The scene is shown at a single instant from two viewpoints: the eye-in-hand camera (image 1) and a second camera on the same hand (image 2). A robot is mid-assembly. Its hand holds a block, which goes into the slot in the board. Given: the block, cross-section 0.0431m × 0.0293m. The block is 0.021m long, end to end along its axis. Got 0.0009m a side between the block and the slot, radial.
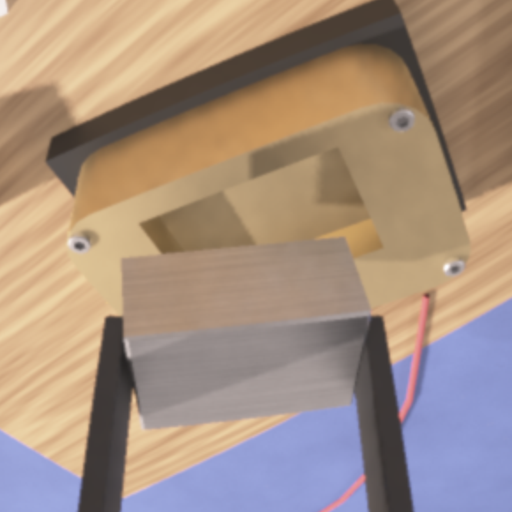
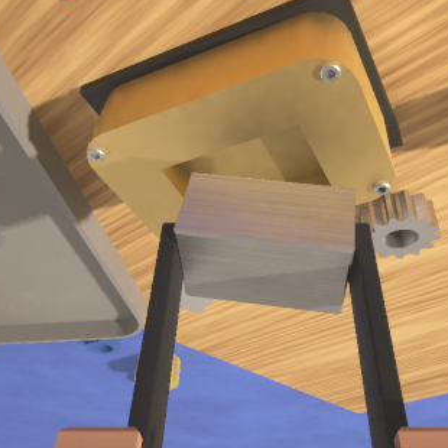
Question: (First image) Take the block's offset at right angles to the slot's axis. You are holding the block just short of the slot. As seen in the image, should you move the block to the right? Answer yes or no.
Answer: Yes

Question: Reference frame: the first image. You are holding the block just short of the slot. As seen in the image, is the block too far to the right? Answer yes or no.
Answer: No

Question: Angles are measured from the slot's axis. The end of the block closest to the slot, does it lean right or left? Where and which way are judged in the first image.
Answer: It leans left.

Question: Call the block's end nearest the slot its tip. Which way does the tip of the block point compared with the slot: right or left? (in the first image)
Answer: Left

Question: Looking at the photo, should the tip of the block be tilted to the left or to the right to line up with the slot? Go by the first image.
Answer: To the right.

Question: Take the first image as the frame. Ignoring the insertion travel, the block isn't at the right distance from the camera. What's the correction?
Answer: Bring it closer to the camera.

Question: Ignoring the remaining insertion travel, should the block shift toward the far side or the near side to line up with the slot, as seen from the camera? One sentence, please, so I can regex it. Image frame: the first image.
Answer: It should shift toward the near side.

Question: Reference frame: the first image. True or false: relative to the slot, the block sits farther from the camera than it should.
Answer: True

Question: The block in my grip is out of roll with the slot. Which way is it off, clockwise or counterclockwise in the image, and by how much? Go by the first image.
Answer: Clockwise, by 25°.
